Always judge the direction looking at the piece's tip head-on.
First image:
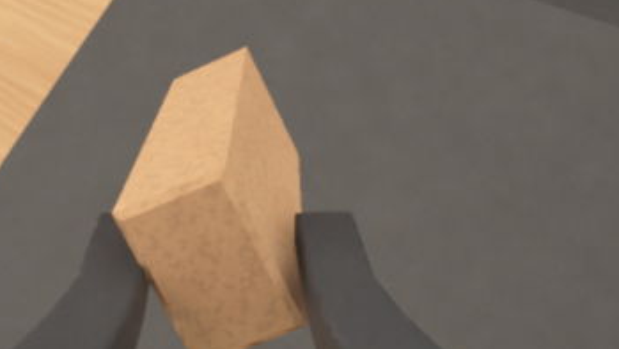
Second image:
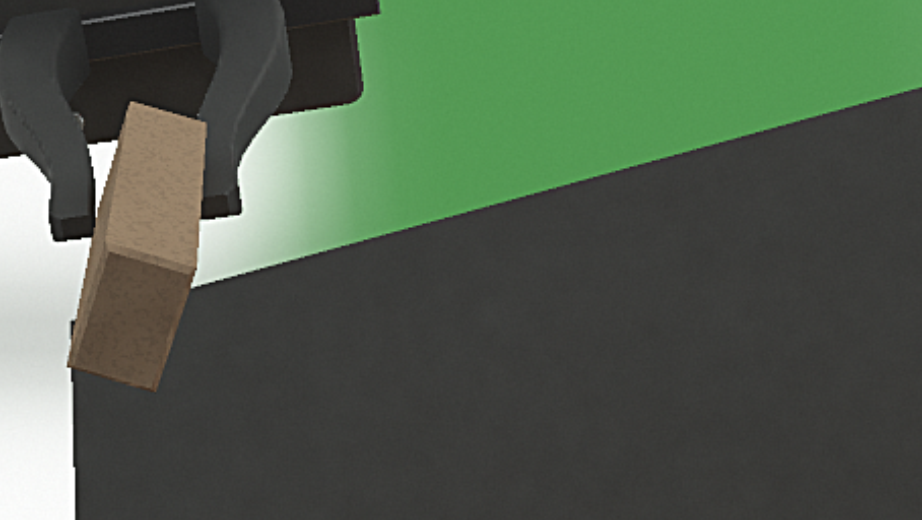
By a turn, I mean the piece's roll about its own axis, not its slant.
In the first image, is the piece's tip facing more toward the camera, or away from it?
Away
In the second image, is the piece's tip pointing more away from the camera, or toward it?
Toward
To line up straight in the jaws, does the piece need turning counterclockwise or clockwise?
Counterclockwise
